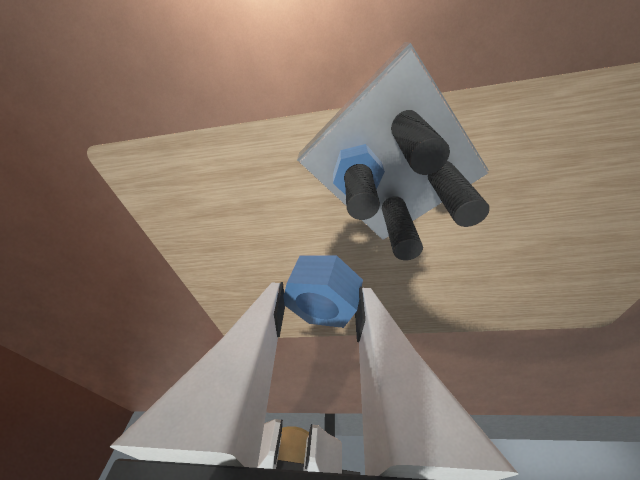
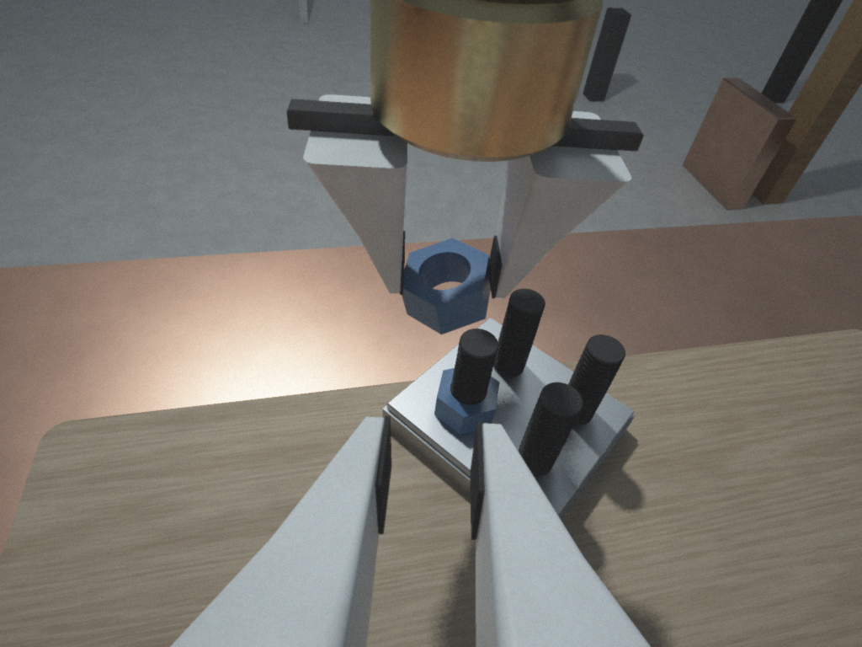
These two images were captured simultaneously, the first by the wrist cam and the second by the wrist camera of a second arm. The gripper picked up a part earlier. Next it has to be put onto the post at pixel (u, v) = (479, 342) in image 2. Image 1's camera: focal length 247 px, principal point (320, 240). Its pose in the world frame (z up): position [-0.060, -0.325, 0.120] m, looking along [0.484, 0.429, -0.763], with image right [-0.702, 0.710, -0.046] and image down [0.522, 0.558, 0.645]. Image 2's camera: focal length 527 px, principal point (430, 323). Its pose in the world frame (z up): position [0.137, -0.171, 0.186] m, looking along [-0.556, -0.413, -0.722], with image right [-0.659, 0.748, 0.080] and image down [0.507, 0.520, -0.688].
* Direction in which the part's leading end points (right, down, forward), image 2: [0.15, 0.63, 0.76]
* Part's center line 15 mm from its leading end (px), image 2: (445, 273)

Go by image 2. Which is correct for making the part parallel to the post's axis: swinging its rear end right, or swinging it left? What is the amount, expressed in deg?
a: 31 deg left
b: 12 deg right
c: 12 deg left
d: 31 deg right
b

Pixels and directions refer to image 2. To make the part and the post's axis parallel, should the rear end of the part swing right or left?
Right

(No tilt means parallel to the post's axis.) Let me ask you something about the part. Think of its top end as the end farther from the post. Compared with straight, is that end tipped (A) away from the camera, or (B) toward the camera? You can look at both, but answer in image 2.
B

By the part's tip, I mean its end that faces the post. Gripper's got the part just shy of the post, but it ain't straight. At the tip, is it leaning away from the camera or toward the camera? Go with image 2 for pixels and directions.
Away
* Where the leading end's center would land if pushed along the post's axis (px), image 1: (328, 226)

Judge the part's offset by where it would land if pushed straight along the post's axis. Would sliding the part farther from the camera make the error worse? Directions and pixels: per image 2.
No

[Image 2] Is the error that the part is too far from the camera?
No
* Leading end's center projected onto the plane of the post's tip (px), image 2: (440, 365)
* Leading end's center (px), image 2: (449, 299)
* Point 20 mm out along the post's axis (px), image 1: (366, 227)

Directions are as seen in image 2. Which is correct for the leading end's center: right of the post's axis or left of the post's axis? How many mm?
Left, 16.3 mm

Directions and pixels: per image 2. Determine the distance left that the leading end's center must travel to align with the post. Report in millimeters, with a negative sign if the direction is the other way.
-16.3
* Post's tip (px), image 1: (363, 207)
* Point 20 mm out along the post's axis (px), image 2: (485, 313)
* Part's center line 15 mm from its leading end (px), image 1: (318, 302)
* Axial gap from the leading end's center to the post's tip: 42.6 mm
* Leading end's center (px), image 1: (326, 277)
